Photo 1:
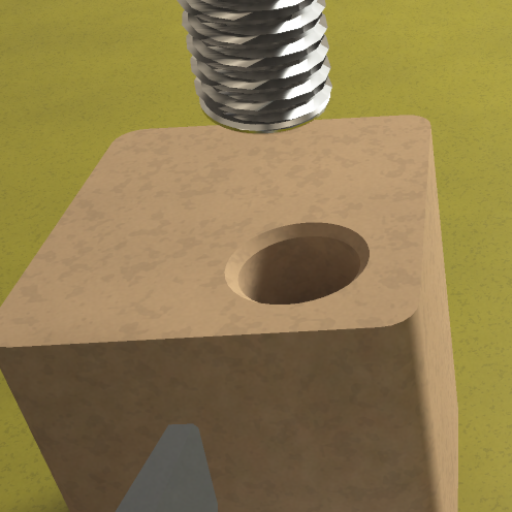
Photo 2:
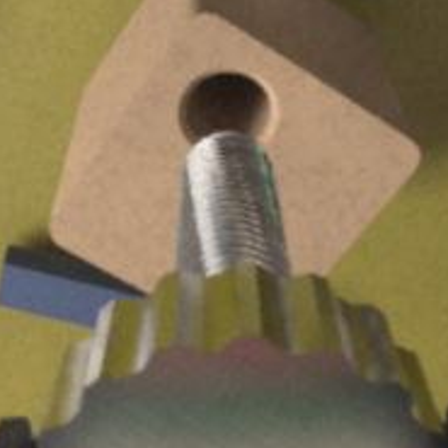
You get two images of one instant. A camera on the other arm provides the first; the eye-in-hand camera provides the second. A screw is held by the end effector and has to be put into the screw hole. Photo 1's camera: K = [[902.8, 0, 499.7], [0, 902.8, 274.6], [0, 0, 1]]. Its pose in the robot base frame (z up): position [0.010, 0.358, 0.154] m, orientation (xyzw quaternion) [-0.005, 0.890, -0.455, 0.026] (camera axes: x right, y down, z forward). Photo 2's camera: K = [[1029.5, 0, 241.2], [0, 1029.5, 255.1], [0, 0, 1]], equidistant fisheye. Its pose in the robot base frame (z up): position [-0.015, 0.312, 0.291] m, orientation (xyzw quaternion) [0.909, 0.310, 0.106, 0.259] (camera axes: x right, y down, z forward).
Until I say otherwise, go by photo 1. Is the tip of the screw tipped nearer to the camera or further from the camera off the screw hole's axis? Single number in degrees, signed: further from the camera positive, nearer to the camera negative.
9
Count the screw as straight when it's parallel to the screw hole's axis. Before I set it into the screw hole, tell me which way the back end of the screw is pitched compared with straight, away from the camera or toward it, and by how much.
Toward the camera by 9°
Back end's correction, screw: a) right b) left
b
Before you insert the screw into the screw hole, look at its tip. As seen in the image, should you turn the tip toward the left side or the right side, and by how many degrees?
The right side, 4 degrees
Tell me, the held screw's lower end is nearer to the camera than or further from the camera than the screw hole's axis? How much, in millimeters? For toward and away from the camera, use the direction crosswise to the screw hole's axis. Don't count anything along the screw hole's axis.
1 mm further
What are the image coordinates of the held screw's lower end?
(266, 100)
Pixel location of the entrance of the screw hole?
(297, 260)
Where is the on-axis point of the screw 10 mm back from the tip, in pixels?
(258, 40)
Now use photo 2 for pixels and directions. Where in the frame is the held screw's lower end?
(228, 174)
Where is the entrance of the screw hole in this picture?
(228, 114)
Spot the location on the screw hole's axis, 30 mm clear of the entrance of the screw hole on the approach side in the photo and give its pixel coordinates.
(231, 173)
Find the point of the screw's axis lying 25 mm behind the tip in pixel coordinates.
(229, 215)
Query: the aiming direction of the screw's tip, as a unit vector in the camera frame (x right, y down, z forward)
[-0.02, -0.39, 0.92]
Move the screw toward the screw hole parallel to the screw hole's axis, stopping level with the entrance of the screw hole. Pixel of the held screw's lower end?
(225, 117)
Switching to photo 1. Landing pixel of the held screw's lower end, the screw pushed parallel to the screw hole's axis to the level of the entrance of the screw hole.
(299, 257)
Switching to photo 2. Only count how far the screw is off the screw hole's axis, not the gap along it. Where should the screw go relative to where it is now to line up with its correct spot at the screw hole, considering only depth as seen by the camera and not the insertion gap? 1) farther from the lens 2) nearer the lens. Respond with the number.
2
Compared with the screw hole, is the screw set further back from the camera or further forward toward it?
Further back
